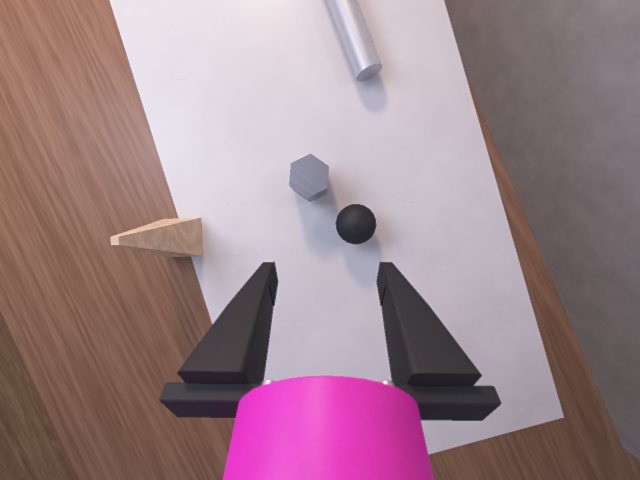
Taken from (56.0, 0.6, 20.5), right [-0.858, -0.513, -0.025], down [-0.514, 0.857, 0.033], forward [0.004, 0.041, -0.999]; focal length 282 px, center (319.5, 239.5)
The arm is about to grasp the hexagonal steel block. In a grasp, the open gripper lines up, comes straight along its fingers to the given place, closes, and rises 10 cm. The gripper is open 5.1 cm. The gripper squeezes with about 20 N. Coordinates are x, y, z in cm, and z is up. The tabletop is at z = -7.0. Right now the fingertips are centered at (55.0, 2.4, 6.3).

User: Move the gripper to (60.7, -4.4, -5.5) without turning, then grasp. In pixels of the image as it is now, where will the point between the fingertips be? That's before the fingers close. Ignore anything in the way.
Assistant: (311, 157)

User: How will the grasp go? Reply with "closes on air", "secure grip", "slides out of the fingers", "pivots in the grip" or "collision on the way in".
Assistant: secure grip

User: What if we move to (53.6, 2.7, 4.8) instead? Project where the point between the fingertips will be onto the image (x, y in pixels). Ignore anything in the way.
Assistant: (345, 285)

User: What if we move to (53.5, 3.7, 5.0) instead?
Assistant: (337, 300)

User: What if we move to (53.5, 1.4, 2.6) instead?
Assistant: (354, 260)

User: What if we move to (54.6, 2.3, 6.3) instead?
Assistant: (334, 273)
